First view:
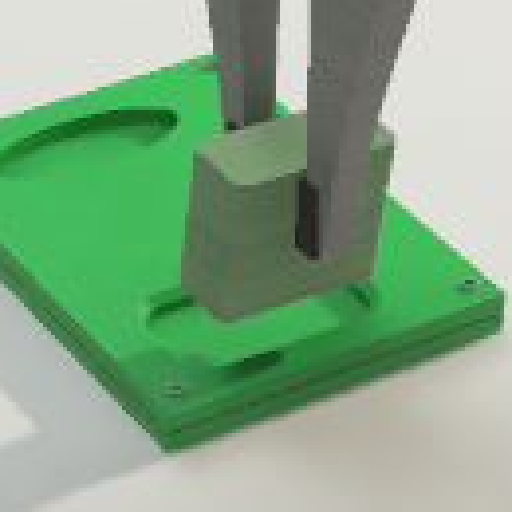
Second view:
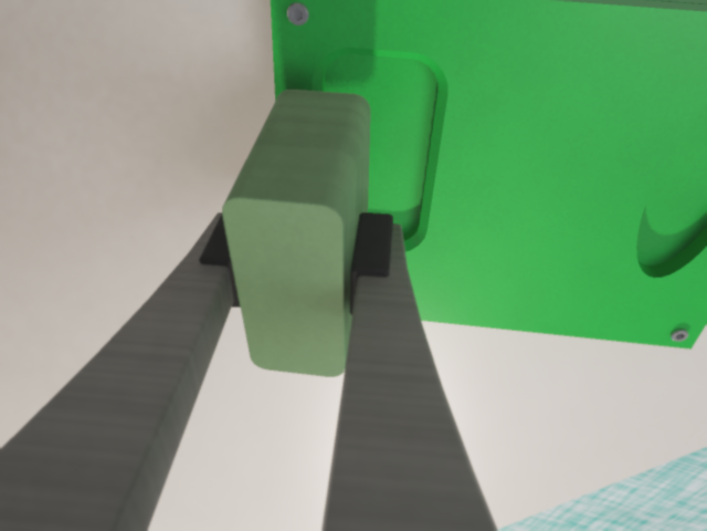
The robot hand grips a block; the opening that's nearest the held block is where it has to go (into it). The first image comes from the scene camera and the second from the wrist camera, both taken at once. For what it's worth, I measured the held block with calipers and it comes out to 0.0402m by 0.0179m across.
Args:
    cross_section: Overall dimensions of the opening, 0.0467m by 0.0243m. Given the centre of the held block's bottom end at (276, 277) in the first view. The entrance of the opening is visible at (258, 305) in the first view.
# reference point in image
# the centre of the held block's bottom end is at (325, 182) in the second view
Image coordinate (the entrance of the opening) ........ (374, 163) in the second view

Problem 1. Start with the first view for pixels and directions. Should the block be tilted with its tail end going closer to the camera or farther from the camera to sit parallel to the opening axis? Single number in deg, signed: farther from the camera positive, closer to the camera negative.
-1
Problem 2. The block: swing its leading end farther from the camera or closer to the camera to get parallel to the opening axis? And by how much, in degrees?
Farther, 1 degree
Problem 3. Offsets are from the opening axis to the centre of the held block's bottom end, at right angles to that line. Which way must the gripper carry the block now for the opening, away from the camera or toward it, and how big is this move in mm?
Away from the camera, 9 mm.
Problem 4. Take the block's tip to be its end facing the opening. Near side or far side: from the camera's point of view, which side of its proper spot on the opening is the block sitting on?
Near side
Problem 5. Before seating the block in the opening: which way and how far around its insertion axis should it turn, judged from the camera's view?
clockwise 2°
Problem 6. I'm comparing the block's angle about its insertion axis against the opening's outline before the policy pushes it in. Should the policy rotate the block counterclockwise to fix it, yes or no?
No.
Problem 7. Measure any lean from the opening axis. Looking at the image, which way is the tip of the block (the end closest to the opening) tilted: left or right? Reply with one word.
left
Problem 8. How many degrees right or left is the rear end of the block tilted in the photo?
4° right.
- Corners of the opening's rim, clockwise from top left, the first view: (134, 307), (317, 244), (382, 302), (196, 368)
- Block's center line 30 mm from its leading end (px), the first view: (293, 157)
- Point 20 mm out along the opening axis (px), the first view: (262, 228)
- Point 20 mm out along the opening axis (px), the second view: (366, 212)
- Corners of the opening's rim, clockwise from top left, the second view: (321, 55), (442, 64), (416, 249), (320, 240)
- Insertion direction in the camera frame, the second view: [0.11, -0.64, 0.76]
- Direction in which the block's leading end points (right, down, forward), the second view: [0.14, -0.68, 0.72]
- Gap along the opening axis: 14 mm
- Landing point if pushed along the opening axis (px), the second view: (334, 150)
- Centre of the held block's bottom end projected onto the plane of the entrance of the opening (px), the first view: (273, 330)
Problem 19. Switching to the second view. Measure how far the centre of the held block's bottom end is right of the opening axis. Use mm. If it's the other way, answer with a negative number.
-9
